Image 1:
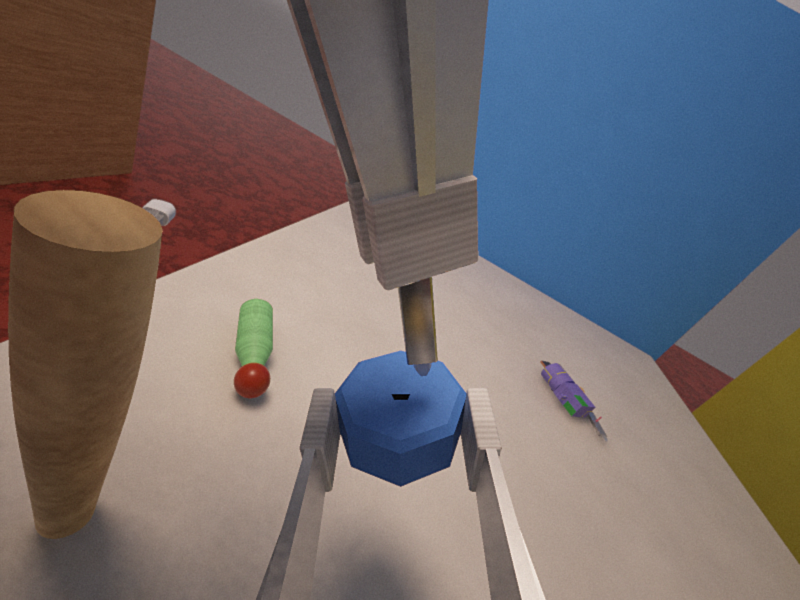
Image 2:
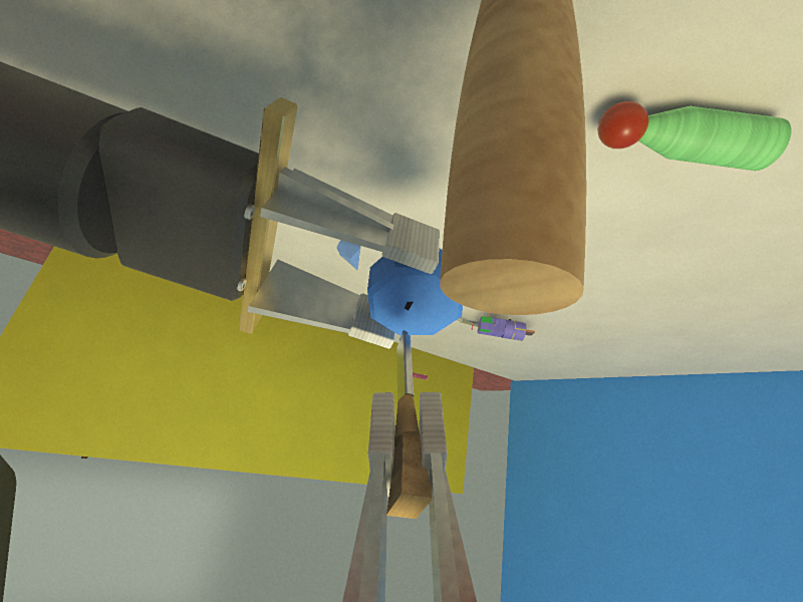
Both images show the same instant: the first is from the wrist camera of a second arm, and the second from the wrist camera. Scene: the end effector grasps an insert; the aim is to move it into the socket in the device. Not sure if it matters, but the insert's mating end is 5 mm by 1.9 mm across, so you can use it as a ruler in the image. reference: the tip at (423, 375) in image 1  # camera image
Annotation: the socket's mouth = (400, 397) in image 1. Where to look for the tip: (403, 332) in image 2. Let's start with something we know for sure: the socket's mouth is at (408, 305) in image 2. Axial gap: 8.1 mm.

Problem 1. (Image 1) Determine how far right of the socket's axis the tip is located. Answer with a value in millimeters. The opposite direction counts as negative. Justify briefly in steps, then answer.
Tip at (423, 375), socket at (400, 397)
Gap along the axis ≈ 8.1 mm
Pushed straight in, it lands at (422, 396)
Its miss has a component of 21.9 px right
Scale that way ≈ 3.48 px/mm
Offset = 21.9 / 3.48 = 6.3 mm
Final answer: 6.3
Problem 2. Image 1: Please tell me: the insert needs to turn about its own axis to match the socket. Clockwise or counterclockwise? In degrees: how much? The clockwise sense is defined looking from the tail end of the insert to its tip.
clockwise, 2°
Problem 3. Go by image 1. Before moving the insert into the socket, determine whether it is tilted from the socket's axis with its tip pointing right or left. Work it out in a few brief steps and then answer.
Tip at (423, 375)
20 mm back along its center line: (417, 315)
If it were straight, that would be at (426, 315)
The difference has a component of 8.3 px left
At about 4.01 px/mm, that's 8.3 / 4.01 = 2.1 mm
Its tail end leans asin(2.1 / 20) = 6° that way, so its tip points right
Final answer: right
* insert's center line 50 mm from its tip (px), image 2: (407, 461)
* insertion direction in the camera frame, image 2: [0.01, -0.67, 0.74]
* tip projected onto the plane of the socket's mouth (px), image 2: (403, 316)
